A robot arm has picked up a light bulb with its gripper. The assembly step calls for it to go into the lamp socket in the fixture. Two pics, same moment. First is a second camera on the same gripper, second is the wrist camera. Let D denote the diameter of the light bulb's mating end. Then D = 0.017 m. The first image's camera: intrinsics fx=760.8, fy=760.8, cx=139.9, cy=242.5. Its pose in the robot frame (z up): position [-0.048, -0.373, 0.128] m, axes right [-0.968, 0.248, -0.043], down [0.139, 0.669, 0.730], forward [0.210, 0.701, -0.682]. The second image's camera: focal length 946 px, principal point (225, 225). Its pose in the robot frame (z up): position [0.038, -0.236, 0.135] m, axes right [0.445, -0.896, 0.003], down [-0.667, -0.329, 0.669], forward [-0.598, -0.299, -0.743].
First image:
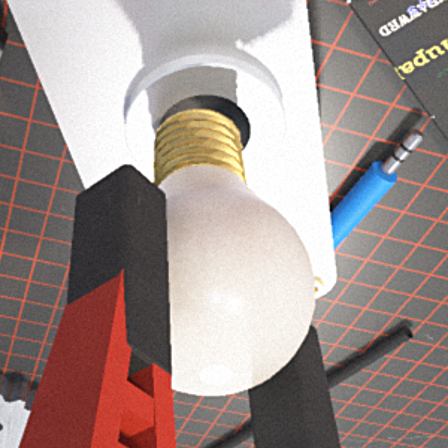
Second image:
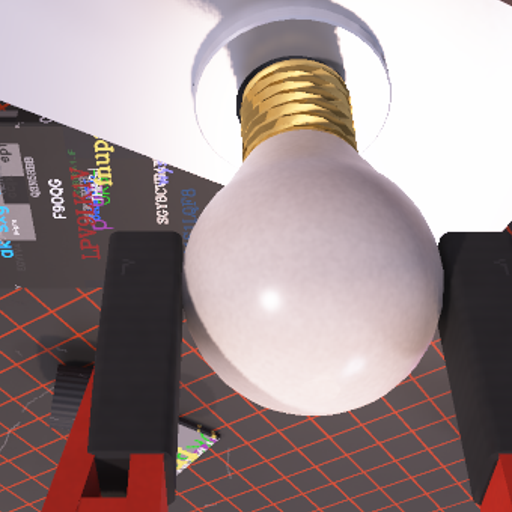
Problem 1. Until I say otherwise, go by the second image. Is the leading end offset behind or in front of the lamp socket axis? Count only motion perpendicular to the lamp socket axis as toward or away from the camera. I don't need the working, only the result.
in front

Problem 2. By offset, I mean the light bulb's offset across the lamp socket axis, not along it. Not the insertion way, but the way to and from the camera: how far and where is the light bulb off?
1.8 mm too close to the camera
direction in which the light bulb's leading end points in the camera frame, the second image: [0.00, -0.71, 0.71]
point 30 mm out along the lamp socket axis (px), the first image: (207, 249)
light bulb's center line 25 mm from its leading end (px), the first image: (204, 235)
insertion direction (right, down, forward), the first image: [0.04, -0.73, 0.68]
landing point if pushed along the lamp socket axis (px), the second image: (294, 94)
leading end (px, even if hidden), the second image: (295, 101)
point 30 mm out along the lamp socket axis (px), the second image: (304, 235)
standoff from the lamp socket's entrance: 1.9 mm
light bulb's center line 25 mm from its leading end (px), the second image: (305, 217)
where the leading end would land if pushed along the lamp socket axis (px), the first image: (196, 136)
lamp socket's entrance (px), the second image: (292, 104)

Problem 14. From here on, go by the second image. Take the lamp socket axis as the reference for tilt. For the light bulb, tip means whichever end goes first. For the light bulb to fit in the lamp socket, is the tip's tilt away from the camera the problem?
No

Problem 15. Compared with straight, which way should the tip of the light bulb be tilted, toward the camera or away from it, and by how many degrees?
Away from the camera, 3°
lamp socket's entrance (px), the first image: (204, 133)
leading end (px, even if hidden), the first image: (196, 143)

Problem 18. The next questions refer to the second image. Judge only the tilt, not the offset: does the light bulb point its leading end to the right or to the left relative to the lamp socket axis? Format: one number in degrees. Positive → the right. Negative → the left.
1

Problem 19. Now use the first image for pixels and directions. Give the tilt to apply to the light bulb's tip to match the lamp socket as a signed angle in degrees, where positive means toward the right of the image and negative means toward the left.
+3°
